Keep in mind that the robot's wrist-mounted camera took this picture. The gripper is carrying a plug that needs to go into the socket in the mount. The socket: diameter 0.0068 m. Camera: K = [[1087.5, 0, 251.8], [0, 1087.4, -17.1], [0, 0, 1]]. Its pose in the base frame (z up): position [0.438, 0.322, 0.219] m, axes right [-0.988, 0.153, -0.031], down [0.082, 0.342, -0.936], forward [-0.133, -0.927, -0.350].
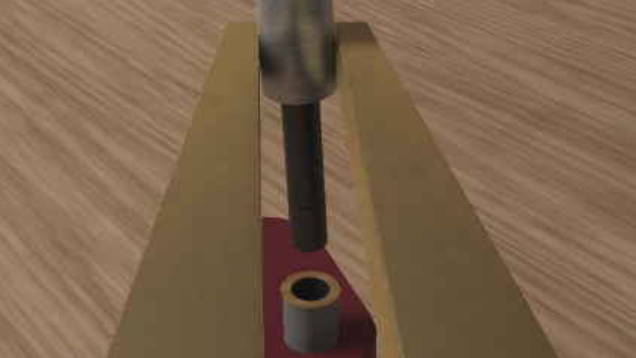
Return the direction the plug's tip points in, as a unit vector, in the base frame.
[-0.04, 0.00, -1.00]

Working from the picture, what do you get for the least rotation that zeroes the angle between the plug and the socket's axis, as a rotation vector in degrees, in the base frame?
[0, -2, 0]

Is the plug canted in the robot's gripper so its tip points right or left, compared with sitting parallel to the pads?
right

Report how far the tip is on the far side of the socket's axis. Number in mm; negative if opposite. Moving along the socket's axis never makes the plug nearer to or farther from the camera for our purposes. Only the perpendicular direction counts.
0.2

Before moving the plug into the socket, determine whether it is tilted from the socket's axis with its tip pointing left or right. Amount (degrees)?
2 deg right

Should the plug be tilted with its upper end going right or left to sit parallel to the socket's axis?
right
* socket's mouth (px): (310, 289)
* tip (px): (309, 245)
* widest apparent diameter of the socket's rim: 39 px
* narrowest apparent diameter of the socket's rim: 24 px
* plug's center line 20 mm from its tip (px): (303, 142)
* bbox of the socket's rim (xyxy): [290, 277, 329, 301]
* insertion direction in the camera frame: [0.03, 0.94, 0.35]
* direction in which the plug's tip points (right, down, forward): [0.07, 0.93, 0.35]
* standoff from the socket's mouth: 8.7 mm
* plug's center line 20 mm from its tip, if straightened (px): (308, 141)
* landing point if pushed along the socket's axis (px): (310, 288)
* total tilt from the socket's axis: 2 deg
